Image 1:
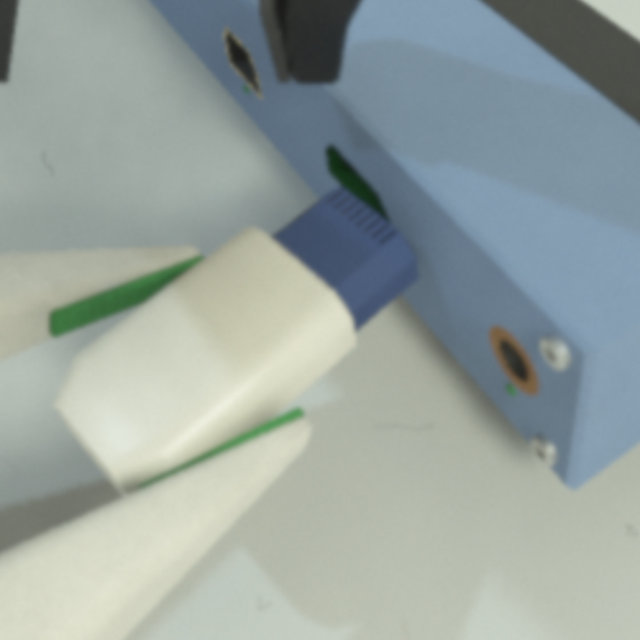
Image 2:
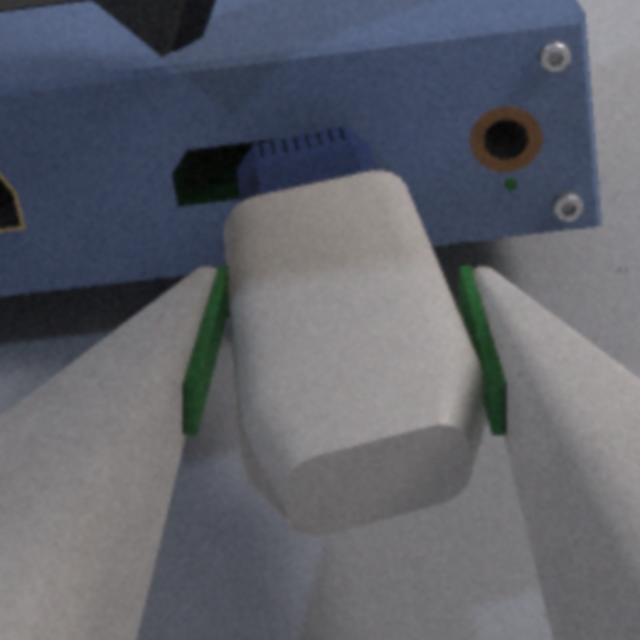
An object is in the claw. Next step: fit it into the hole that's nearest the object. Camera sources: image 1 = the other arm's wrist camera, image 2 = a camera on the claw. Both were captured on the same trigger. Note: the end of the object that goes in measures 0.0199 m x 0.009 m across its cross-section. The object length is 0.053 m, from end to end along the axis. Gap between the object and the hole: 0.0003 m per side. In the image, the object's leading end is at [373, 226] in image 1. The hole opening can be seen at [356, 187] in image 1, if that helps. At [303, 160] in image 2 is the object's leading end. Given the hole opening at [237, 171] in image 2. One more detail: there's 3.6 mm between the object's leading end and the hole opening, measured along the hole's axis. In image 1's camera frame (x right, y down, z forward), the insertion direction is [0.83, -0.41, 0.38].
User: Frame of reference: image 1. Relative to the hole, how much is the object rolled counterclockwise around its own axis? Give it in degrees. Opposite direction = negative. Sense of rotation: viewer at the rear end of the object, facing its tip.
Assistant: -1
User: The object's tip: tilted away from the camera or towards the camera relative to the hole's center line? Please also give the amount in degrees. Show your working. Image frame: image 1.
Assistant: If it were straight, the object would be seen about 71° from end-on
It's seen about 67° from end-on
Its rear end leans 71 - 67 = 4° towards the camera, so its tip points away from the camera
So: 4° away
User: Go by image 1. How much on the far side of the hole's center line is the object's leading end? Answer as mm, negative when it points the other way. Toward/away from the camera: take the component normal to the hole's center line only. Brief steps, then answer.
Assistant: Image 1: tip at [373, 226], hole at [356, 187]
Image 2: tip at [303, 160], hole at [237, 171]
Let g be the gap along the axis, d the offset away from image 1's camera, and s the offset downward in image 1
s ≈ 6.9 mm
In image 1 it looks 0.5 mm out along the axis: 0.95 g + 0.32 d - 0.01 s = 0.5
In image 2 it looks -3.3 mm out along the axis: 0.55 g + 0.79 d + 0.26 s = -3.3
Solving: g = 3.6 mm, d = -9.0 mm
So: -9.0
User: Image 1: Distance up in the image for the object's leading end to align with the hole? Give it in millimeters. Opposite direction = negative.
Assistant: 6.9
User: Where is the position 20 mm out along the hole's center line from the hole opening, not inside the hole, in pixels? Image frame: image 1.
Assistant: [253, 242]
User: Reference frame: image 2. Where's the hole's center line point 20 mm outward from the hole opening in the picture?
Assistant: [220, 258]
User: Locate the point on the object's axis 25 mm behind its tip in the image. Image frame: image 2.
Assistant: [331, 274]
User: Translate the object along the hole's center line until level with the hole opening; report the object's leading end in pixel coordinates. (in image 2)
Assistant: [305, 147]
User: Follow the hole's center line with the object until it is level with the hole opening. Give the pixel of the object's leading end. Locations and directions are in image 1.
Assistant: [392, 215]
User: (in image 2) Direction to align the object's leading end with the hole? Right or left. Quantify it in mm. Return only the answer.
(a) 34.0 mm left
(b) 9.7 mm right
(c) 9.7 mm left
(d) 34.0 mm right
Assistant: c
